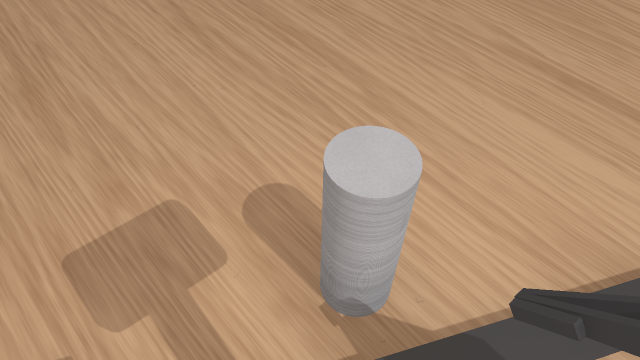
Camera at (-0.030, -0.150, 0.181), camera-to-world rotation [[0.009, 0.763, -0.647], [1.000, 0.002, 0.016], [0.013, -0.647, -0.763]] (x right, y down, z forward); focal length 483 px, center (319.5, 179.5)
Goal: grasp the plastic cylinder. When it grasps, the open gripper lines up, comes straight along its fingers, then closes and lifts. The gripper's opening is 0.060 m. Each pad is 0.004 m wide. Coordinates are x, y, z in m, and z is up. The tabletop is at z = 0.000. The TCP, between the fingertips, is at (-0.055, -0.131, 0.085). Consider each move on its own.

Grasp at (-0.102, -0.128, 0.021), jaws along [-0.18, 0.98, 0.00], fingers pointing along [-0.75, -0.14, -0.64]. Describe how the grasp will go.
The fingers miss it, and close on air.

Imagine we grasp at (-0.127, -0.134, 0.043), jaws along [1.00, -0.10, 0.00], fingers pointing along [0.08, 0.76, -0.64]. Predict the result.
It's held firmly, and lifts cleanly.

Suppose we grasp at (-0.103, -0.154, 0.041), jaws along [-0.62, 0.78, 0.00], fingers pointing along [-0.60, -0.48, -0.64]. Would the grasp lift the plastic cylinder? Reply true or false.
false

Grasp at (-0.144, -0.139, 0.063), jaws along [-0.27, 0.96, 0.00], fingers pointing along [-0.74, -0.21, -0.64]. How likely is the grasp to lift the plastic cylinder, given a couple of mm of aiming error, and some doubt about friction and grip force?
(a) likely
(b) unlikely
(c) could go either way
a

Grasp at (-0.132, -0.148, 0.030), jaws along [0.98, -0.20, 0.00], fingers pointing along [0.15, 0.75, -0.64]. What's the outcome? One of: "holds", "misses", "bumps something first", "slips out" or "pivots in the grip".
misses

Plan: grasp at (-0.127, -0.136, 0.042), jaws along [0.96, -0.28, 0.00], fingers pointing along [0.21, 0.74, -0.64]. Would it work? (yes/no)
yes

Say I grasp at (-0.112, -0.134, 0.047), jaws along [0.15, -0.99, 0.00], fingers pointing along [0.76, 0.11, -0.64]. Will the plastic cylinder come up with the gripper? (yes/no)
yes

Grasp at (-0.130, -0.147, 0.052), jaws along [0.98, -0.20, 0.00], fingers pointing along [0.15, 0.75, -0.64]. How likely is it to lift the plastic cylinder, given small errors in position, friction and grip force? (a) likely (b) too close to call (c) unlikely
c
